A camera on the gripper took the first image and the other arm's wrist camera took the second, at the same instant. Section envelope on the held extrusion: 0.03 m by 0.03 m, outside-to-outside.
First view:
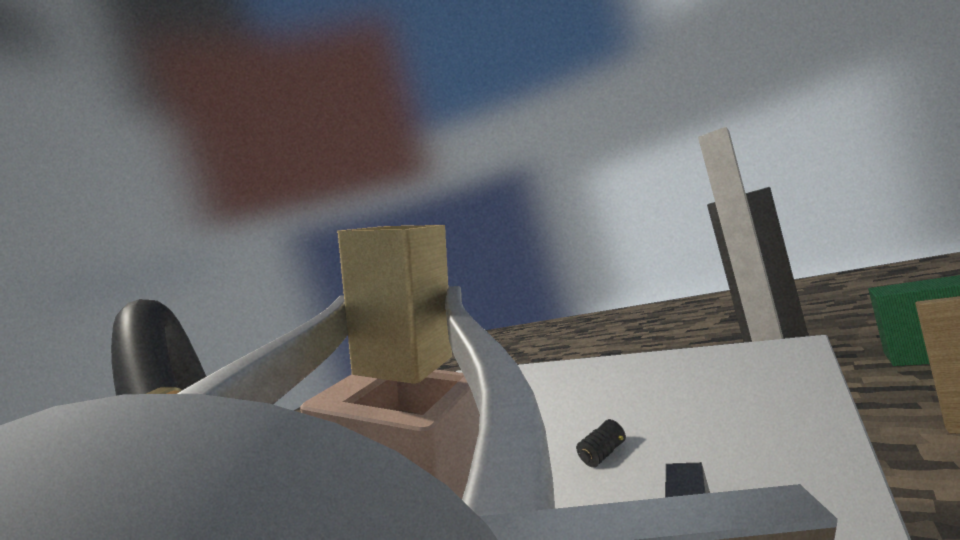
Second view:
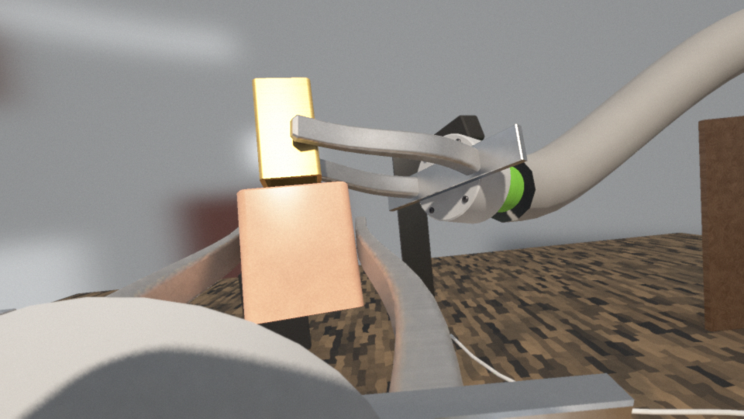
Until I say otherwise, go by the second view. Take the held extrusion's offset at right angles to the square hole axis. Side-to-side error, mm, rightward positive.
1 mm
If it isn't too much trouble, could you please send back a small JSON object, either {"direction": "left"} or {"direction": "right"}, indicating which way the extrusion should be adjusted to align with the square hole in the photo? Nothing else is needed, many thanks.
{"direction": "left"}
